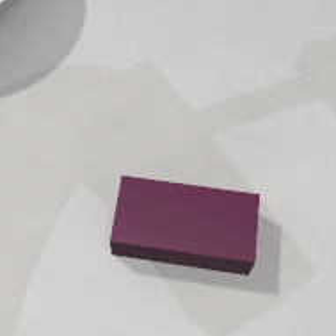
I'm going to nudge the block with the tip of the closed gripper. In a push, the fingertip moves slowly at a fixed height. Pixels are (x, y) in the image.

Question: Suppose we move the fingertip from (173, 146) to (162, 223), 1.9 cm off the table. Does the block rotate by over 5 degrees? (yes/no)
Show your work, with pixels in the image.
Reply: In the image, it goes mostly down.
The center of mass is at (184, 225). Projected to the push's height, it's at (185, 221).
The push's line passes left of the center of mass.
Pushing down, left of the center of mass, turns it counterclockwise.
Answer: yes
